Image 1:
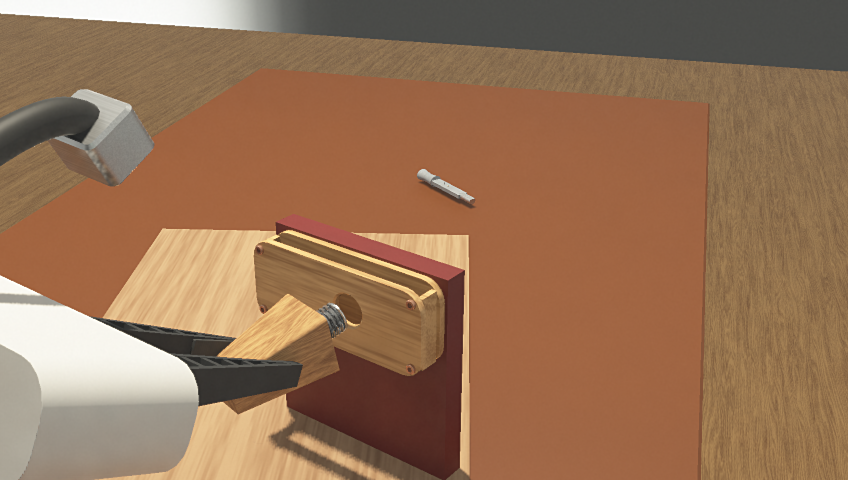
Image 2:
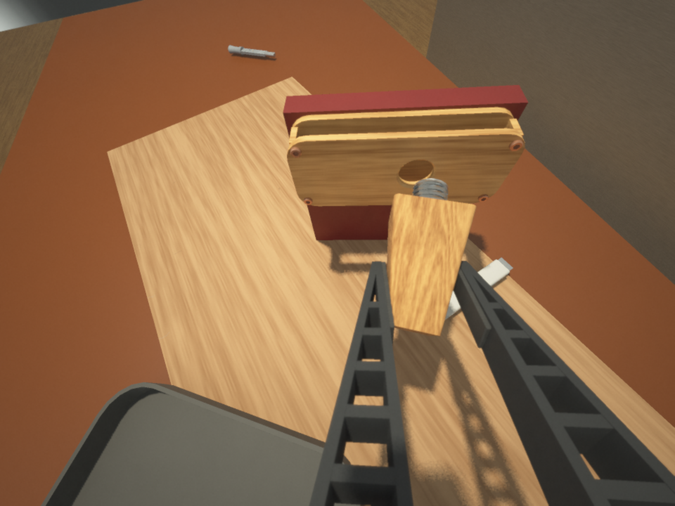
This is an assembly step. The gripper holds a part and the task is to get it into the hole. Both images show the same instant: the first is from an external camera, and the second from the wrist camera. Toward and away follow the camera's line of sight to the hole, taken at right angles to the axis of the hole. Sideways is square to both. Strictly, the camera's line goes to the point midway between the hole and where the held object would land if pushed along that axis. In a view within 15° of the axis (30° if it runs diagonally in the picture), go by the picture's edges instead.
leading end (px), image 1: (337, 316)
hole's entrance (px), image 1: (347, 310)
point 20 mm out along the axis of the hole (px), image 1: (319, 327)
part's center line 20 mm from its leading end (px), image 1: (304, 337)
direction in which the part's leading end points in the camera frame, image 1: [0.74, -0.46, 0.50]
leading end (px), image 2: (430, 187)
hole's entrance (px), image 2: (416, 174)
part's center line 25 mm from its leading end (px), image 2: (423, 236)
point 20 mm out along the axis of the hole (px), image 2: (420, 206)
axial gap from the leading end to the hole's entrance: 12 mm
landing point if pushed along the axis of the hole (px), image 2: (427, 168)
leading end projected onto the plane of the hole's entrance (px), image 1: (354, 306)
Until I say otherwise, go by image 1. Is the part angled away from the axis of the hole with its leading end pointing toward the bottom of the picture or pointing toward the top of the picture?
up
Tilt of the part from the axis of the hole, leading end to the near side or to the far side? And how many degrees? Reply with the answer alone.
17° to the near side
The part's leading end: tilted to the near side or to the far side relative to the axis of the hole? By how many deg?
17° to the near side
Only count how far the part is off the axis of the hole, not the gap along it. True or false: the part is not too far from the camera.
True
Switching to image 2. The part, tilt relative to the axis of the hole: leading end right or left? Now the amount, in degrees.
15° right
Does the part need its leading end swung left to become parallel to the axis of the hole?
yes
